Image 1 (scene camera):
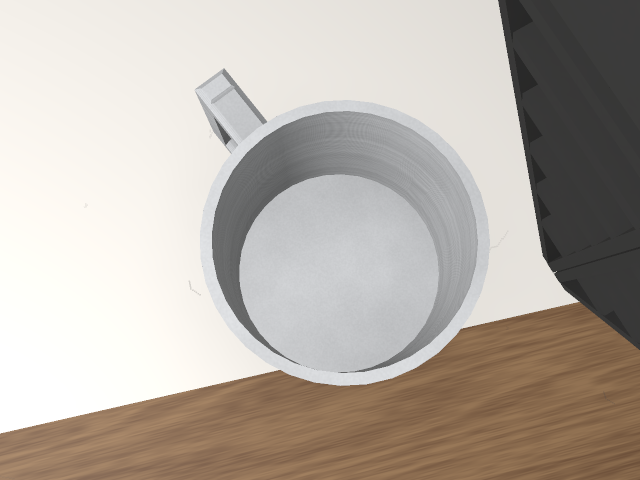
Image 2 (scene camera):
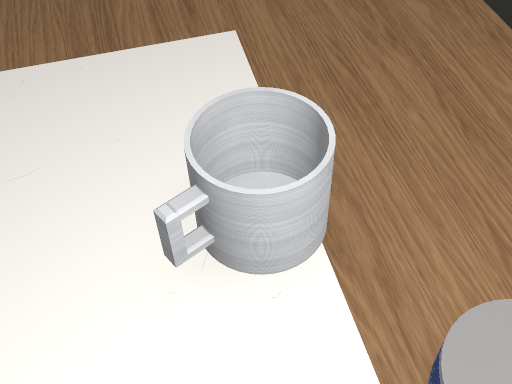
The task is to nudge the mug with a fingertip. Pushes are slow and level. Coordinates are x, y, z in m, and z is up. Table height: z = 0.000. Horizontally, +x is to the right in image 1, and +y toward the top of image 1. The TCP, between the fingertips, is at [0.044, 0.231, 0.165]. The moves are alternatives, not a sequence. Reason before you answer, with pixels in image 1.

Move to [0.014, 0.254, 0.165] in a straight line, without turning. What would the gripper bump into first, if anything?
Path of the gripper's tip: [597, 246] to [413, 111]
Height above the table: 0.165 m to 0.165 m
Nothing is in the way.
Answer: Nothing

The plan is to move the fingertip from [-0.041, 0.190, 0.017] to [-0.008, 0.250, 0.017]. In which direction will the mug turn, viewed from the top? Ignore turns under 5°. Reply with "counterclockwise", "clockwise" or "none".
Center of mass: [330, 248]
Path: [212, 428] to [304, 261]
Looking along the push, its line passes 0.007 m left of the center of mass.
Pushing on the left turns it clockwise.
Answer: clockwise

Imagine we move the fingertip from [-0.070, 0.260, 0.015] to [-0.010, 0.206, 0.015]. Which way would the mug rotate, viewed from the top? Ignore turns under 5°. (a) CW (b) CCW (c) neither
Center of mass: [330, 248]
Path: [141, 237] to [299, 383]
Looking along the push, its line passes 0.043 m right of the center of mass.
Pushing on the right turns it counterclockwise.
Answer: b
